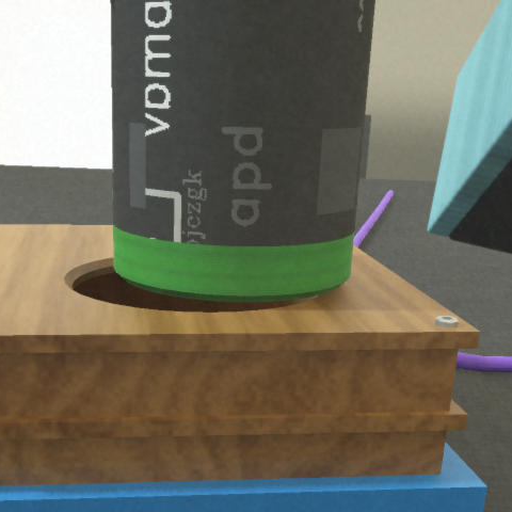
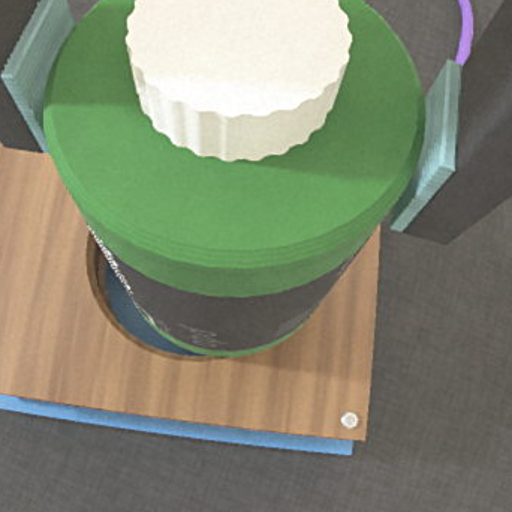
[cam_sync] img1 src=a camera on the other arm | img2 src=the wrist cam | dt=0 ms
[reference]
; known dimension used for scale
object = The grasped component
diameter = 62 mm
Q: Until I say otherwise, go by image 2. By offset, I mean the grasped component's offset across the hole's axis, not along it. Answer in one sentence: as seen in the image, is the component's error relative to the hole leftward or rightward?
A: Its error is rightward.
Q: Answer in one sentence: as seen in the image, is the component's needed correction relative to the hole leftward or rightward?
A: Its needed correction is leftward.
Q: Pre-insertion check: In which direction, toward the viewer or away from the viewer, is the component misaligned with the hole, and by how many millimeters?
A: Toward the viewer, 3.1 mm
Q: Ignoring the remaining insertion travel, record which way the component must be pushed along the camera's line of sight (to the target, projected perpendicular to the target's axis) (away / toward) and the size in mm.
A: Away, 3.1 mm
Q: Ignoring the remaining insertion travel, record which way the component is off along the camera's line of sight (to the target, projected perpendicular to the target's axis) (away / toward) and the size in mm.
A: Toward, 3.1 mm
